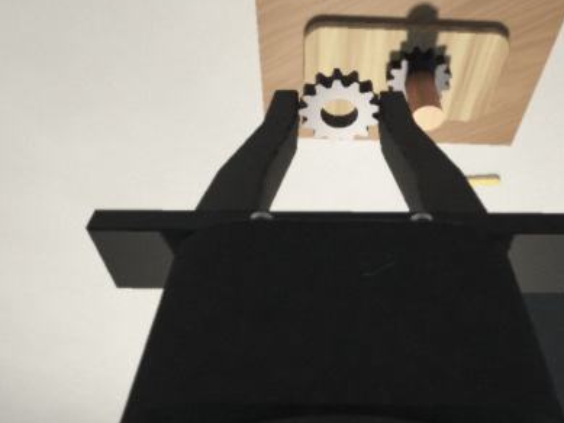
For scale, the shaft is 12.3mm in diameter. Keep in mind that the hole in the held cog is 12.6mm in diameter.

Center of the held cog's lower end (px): [339, 101]
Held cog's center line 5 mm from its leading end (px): [339, 110]
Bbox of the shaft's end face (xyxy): [411, 106, 444, 130]
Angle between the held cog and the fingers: 0.0°
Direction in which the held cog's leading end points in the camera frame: [0.01, -0.60, 0.80]
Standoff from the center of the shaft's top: 8 mm
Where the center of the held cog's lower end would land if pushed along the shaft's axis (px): [339, 86]
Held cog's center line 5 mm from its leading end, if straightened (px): [339, 110]
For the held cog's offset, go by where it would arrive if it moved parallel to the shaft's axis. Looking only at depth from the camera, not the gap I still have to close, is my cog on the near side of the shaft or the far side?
It's on the near side.
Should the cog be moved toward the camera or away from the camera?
away from the camera
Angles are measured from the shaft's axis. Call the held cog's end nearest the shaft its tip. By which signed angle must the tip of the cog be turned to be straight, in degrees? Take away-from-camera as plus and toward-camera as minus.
-2.9°
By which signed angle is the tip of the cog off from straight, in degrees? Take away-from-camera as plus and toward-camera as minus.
+2.9°
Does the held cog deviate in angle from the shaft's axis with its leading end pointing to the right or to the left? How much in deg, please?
0.8° left
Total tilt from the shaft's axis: 3.0°
